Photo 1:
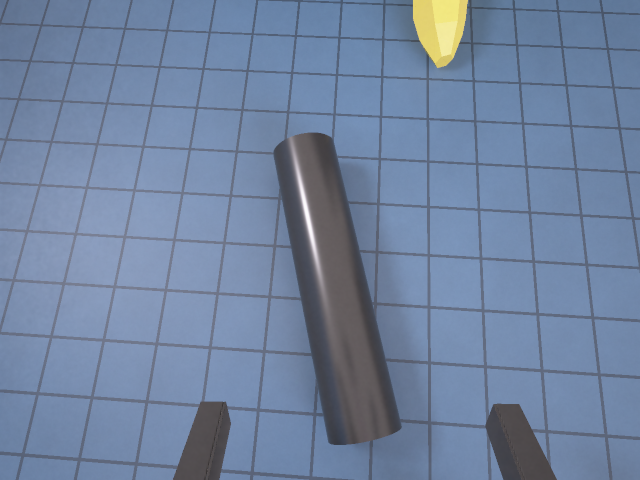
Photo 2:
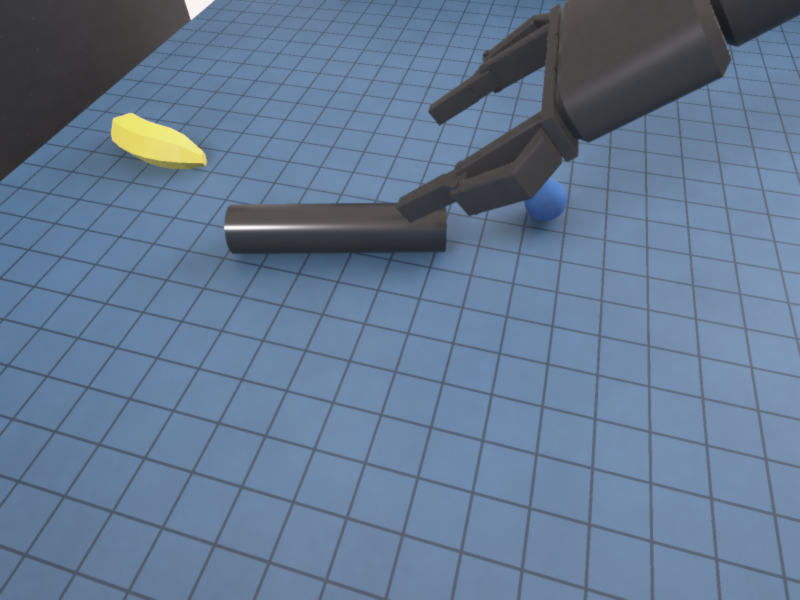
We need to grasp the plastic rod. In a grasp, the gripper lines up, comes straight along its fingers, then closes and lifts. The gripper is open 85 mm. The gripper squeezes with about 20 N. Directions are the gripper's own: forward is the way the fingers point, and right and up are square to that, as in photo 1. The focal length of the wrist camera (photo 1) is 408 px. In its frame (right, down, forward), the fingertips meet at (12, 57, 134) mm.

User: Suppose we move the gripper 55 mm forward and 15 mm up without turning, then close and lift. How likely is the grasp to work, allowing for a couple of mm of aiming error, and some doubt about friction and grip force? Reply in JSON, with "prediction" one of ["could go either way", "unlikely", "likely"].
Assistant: {"prediction": "unlikely"}
